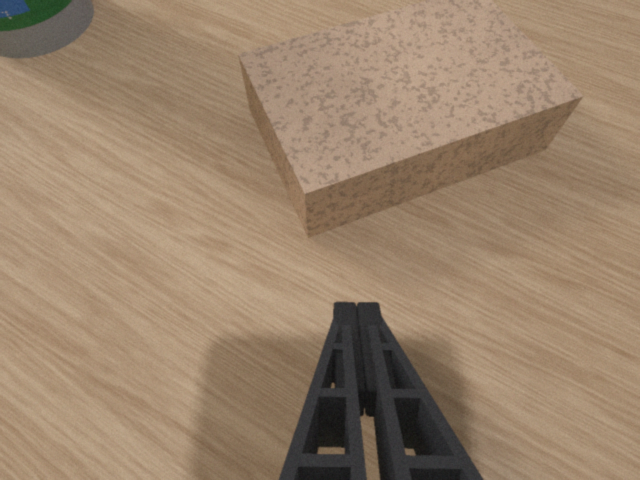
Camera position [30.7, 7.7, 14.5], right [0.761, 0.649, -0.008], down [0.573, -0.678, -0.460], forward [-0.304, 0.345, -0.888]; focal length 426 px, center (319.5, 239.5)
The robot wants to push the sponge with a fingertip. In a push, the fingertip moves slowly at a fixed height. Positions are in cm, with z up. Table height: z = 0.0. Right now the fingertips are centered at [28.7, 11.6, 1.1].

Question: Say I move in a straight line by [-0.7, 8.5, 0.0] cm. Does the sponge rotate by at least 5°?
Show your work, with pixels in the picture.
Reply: The push goes from [355, 313] to [472, 144].
In the picture, it goes mostly up.
The center of mass is at [398, 104]. Projected to the push's height, it's at [396, 112].
The push's line passes right of the center of mass.
Pushing up, right of the center of mass, turns it counterclockwise.
Answer: Yes
